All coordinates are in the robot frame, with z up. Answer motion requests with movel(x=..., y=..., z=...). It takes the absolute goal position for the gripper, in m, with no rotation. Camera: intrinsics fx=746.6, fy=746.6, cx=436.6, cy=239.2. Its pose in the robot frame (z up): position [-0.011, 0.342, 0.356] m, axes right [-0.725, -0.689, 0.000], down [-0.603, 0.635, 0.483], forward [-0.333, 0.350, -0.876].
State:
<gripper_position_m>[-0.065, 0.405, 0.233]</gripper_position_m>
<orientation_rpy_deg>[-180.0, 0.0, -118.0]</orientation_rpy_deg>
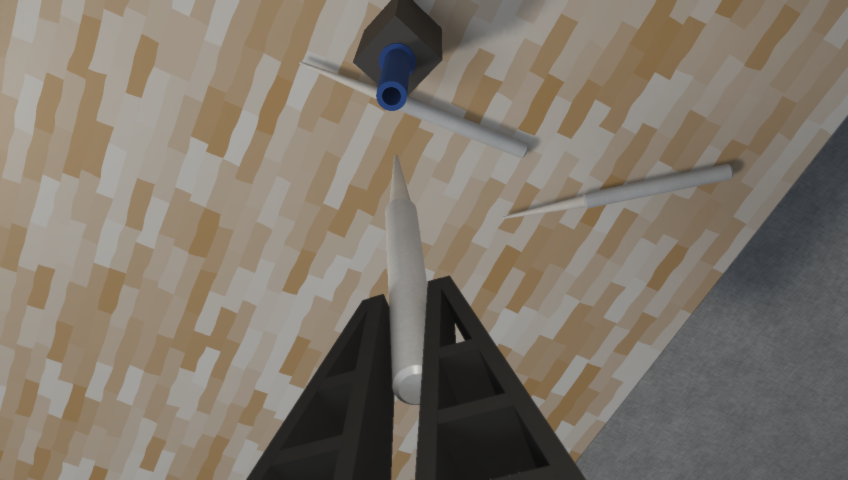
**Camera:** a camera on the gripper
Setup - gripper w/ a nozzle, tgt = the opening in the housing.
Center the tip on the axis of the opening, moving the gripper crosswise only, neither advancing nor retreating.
movel(x=-0.058, y=0.403, z=0.233)
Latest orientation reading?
[-180.0, 0.0, -118.0]
